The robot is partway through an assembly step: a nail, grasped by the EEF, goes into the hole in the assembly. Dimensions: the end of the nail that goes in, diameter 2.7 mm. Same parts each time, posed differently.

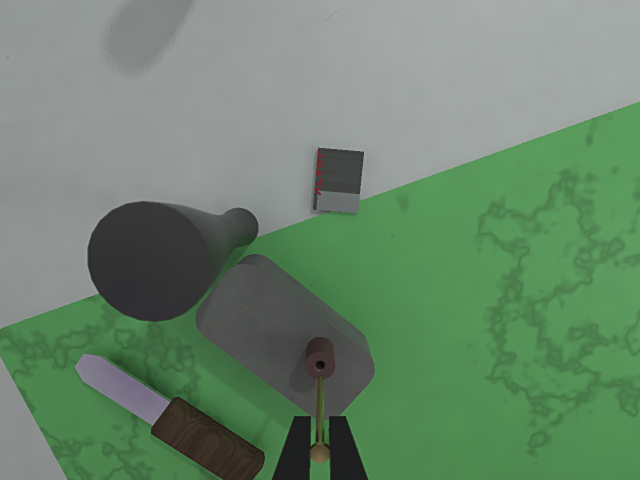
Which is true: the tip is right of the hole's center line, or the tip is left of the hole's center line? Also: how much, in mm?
0.0 mm
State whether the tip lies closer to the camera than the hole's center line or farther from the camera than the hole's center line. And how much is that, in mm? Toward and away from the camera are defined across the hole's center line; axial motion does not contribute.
Closer, 0.4 mm
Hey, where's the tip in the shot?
(320, 374)
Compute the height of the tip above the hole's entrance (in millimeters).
7.4 mm

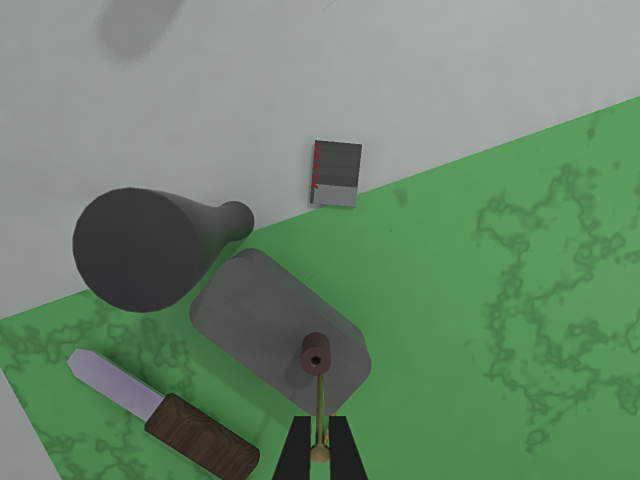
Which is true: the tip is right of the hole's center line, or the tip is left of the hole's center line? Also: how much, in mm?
Right, 2.0 mm
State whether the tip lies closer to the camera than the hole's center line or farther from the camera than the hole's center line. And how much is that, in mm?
Farther, 1.5 mm
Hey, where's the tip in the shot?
(320, 372)
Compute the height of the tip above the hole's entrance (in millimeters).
5.4 mm
